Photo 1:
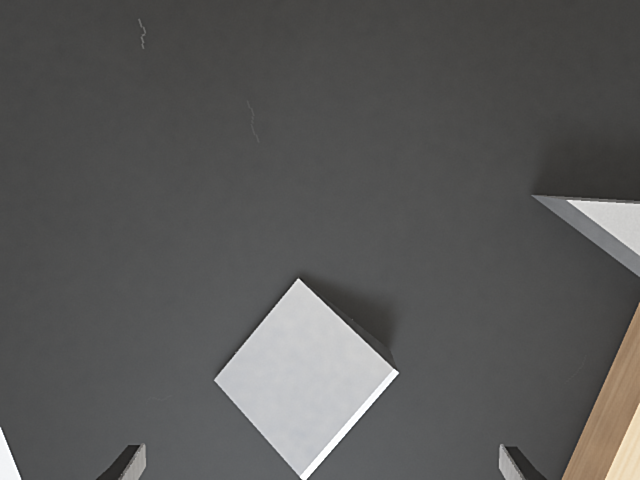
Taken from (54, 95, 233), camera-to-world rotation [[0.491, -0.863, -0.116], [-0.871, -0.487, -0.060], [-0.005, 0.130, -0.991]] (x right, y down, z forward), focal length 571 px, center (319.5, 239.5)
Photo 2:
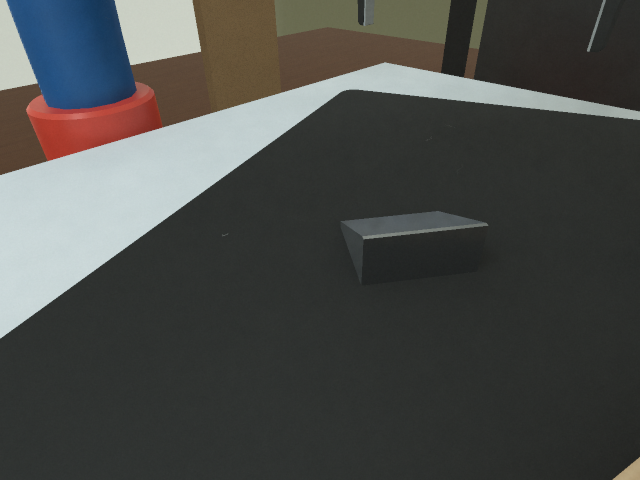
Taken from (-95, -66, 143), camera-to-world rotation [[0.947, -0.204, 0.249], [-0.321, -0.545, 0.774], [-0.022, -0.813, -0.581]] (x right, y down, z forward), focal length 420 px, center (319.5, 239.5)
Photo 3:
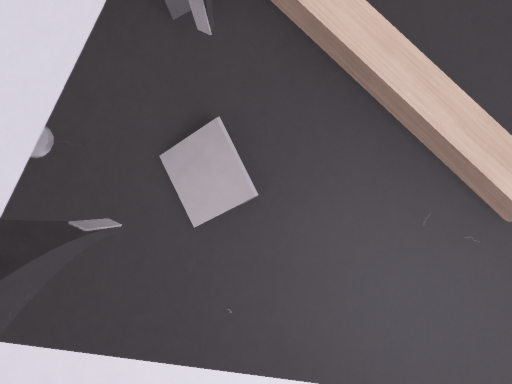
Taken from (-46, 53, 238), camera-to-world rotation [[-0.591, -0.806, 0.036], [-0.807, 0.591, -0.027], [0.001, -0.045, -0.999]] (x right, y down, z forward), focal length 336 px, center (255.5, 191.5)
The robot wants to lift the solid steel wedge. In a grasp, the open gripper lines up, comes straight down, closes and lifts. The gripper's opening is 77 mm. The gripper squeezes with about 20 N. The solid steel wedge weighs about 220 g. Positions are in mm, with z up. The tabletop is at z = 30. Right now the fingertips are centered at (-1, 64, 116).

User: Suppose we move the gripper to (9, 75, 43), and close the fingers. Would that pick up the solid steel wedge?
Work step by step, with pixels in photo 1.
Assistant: Open fingertips: (196, 308) and (422, 308)
Their height above the table: 13 mm
Way in: clear.
Between the pads: nothing. They close 2 mm short of it.
Answer: No
